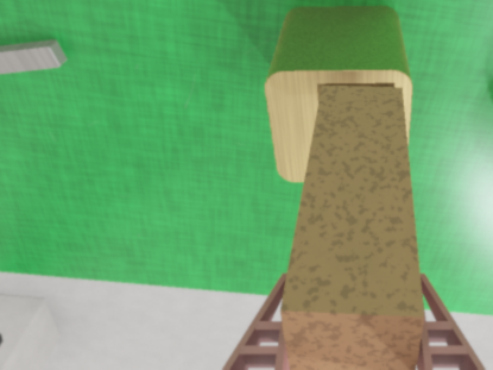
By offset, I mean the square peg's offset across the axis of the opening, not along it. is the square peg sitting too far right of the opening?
yes

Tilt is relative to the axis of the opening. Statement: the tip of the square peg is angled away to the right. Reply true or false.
true

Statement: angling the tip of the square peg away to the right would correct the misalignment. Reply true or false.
false

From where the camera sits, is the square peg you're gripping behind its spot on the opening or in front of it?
In front

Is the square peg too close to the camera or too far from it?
Too close
